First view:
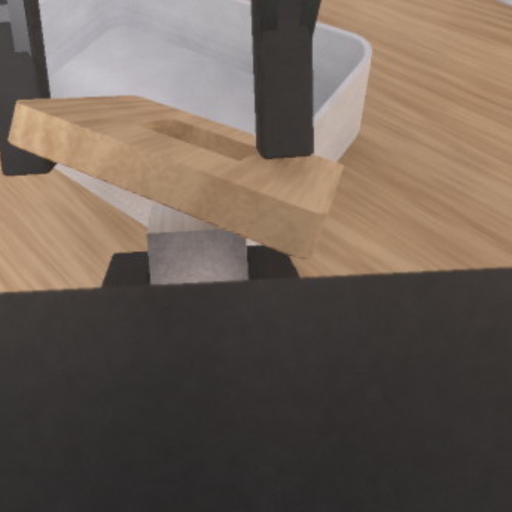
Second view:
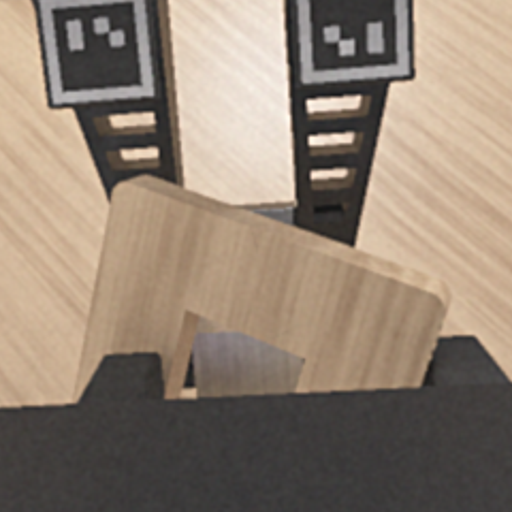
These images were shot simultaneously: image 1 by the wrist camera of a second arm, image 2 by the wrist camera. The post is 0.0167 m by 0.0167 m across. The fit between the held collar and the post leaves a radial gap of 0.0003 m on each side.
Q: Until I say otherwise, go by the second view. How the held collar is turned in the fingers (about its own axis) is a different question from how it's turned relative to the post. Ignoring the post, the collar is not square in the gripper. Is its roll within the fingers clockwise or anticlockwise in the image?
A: Clockwise

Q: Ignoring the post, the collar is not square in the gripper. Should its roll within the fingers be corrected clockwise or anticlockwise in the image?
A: Anticlockwise

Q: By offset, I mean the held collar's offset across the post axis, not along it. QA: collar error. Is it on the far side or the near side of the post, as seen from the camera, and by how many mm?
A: Near side, 6 mm

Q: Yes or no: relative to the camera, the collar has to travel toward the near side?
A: No

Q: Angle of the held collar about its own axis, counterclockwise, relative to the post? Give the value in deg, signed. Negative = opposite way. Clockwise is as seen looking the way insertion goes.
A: -19

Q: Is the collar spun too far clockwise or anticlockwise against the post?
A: clockwise

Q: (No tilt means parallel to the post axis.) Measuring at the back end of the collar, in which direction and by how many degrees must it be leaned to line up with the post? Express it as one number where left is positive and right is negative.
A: -20°

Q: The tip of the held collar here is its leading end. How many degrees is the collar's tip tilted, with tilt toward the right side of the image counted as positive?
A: 20°

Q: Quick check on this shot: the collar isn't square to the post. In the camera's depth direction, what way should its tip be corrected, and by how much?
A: Away from the camera, 2°

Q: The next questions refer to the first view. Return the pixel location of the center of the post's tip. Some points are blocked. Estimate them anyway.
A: (194, 215)

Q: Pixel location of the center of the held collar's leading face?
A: (191, 171)

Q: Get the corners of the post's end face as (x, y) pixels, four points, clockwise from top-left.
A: (151, 204), (236, 199), (245, 227), (146, 233)

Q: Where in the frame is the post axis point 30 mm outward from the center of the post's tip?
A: (183, 49)

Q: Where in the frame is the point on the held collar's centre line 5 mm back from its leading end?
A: (200, 143)

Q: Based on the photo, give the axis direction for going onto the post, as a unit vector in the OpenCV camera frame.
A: [0.08, 0.98, 0.21]

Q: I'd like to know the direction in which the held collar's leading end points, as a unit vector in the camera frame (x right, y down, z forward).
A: [-0.27, 0.93, 0.24]

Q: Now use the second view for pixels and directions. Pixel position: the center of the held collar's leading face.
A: (245, 372)

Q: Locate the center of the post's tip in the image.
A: (249, 382)

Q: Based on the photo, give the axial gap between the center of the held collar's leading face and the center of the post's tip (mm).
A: 10 mm

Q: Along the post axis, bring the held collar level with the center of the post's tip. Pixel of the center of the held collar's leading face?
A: (247, 347)

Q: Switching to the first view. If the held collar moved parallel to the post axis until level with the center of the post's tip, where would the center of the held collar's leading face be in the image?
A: (195, 225)

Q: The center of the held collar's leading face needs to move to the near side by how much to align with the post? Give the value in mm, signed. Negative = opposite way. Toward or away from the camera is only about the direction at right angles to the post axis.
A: -6

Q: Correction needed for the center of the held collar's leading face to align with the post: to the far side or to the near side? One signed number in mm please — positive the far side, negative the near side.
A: 6

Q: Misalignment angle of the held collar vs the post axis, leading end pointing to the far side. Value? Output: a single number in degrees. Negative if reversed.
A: 1
